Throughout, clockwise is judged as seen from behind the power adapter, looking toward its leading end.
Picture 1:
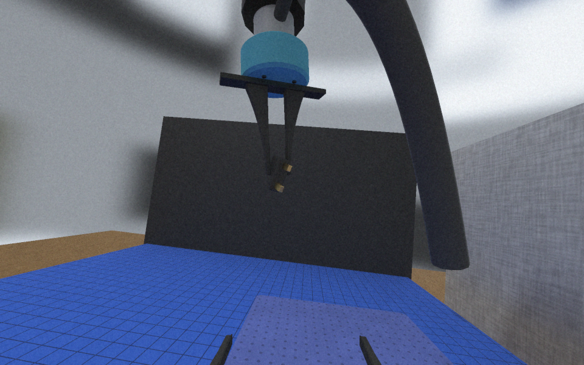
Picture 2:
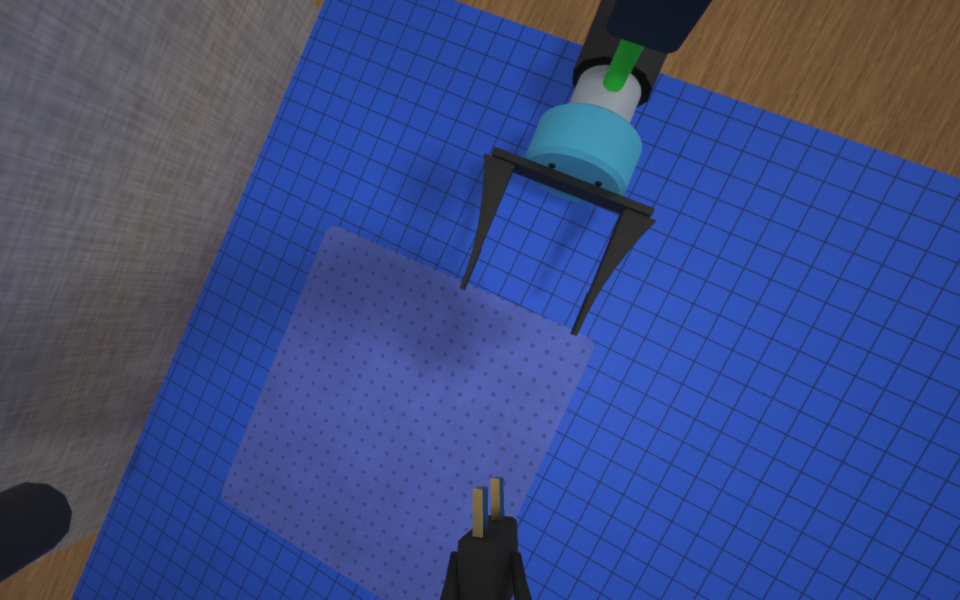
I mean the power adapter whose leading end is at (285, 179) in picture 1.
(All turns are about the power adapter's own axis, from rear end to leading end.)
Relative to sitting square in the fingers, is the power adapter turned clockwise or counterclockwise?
counterclockwise
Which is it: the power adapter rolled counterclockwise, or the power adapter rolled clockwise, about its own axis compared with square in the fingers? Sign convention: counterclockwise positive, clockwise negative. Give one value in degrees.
+19
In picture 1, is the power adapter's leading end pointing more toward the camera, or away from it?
toward
